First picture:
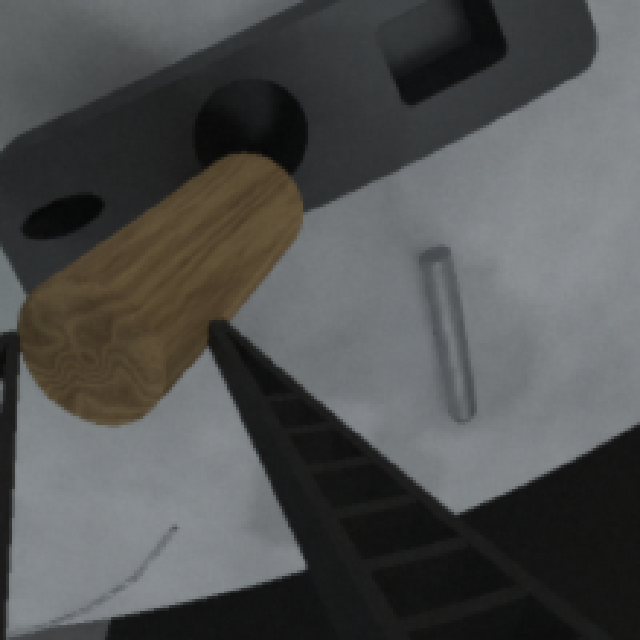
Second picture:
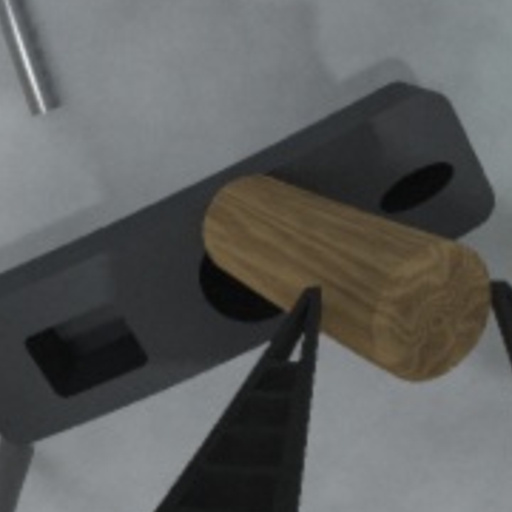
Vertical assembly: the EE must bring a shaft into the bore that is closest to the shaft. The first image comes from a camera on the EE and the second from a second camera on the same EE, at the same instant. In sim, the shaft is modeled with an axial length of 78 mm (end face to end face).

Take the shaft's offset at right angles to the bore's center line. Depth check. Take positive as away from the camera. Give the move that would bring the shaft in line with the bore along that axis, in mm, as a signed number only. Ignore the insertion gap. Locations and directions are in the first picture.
-16.4
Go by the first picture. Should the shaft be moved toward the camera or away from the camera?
toward the camera
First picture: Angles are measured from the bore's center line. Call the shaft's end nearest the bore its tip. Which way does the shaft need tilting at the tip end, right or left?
Left
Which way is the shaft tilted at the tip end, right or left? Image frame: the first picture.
Right
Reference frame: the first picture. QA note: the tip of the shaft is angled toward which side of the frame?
Right
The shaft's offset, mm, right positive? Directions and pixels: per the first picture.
-1.7 mm
